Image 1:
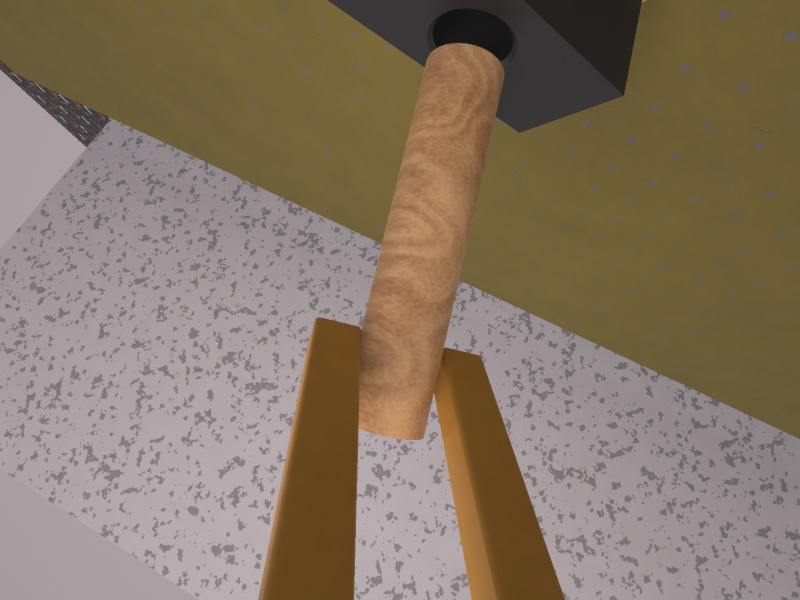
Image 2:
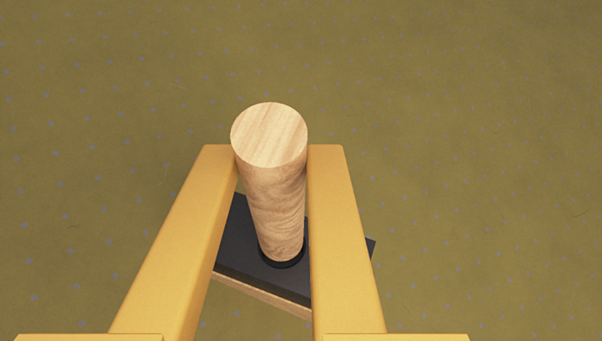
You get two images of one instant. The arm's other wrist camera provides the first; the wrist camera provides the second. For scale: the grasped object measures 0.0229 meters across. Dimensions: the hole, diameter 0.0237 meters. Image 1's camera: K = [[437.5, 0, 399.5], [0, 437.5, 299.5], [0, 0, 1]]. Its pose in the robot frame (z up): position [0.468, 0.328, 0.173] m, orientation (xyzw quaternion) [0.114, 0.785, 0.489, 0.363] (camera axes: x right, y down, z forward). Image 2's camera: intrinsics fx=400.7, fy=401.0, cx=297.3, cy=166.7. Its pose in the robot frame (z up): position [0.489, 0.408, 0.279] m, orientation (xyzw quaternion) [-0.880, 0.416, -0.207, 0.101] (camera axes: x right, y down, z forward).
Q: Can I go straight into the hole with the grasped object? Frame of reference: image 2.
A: Yes. It's lined up and straight, so guide it straight in.
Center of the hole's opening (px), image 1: (471,44)
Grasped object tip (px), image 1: (464,71)
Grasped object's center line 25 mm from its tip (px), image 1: (445,152)
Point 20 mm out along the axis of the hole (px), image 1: (456,108)
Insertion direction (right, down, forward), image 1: [0.23, -0.97, 0.10]
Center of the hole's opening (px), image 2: (281,244)
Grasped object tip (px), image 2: (281,239)
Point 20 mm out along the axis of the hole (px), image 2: (280,232)
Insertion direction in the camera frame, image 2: [0.00, 0.46, 0.89]
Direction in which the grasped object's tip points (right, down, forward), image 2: [0.00, 0.47, 0.89]
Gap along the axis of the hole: 8.4 mm
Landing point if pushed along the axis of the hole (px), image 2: (281,244)
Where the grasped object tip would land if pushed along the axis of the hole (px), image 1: (470,45)
